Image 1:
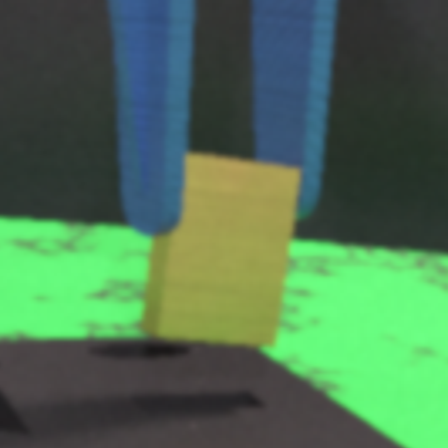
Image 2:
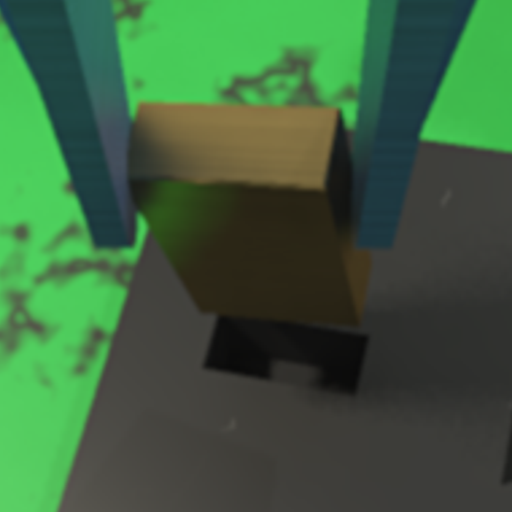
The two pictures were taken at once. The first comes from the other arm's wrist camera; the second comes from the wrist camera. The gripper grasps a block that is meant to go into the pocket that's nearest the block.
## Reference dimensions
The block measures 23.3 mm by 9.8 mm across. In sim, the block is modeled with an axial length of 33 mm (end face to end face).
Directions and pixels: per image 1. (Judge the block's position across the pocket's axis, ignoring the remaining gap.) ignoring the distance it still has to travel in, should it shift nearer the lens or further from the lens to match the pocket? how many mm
further from the lens, 3 mm
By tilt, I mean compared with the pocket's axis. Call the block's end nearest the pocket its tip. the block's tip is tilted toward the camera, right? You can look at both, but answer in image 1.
yes
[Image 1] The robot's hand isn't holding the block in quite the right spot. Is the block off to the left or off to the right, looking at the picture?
It's off to the right.
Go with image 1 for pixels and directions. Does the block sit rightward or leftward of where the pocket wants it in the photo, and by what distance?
Rightward, 1 mm
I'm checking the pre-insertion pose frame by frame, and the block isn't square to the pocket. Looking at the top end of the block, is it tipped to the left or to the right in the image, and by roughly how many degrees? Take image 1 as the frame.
To the right, about 4°
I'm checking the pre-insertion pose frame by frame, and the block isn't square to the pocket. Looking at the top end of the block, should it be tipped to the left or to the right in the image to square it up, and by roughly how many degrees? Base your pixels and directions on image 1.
To the left, about 4°
